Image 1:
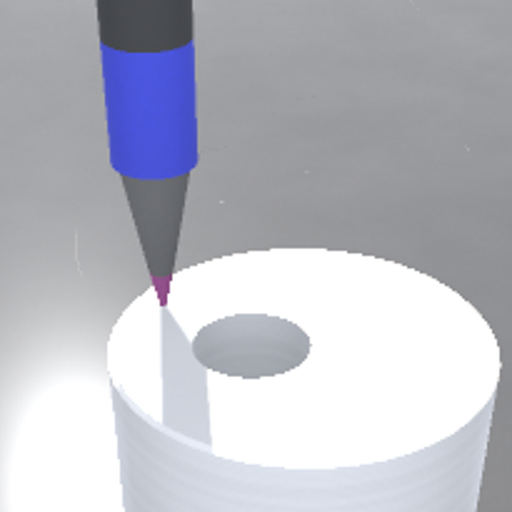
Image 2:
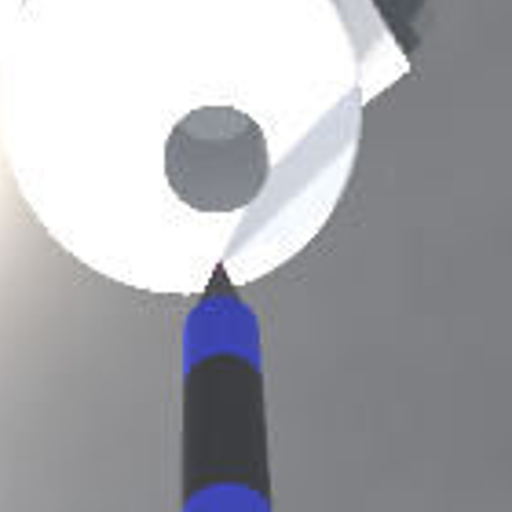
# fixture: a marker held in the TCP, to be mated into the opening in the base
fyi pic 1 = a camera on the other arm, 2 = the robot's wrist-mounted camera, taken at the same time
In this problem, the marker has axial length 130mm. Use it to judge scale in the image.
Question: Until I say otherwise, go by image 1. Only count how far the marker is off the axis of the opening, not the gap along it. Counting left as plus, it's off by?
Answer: 14 mm
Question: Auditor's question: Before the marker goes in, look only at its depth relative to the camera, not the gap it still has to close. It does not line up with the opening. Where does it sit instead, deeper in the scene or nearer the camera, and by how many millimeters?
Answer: Deeper in the scene, 13 mm
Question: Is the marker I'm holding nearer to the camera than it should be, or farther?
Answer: It's farther than it should be.
